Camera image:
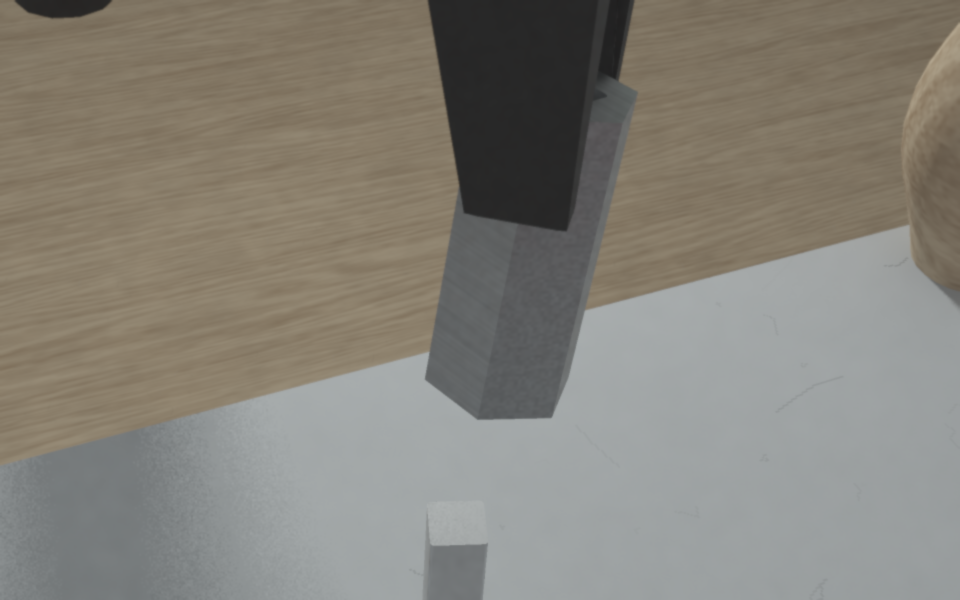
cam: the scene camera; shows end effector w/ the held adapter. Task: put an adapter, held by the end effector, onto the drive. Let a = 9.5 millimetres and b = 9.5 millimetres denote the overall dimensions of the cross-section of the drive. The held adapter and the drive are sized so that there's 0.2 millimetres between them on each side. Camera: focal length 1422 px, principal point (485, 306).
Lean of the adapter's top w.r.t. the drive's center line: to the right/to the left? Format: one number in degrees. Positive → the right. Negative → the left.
5.7
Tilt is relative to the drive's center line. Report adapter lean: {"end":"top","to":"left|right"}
{"end":"top","to":"right"}
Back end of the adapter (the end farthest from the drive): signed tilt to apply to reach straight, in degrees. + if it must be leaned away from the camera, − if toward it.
-7.6°
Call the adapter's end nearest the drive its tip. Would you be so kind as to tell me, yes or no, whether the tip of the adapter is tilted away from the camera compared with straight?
No
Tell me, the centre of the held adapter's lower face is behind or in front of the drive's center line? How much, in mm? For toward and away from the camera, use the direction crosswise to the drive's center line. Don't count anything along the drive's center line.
Behind, 2.8 mm
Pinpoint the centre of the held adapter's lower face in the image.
(497, 380)
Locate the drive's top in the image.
(457, 522)
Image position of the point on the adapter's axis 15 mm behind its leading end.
(514, 298)
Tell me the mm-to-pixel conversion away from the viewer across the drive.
4.6
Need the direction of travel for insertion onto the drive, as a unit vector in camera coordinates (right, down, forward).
[-0.06, 0.77, 0.64]
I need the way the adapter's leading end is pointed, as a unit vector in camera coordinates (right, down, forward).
[-0.17, 0.83, 0.53]
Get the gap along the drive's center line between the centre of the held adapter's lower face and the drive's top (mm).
29.9 mm
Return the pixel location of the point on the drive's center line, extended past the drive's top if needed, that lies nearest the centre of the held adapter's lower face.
(466, 390)
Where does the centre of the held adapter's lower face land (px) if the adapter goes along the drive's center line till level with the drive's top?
(485, 512)
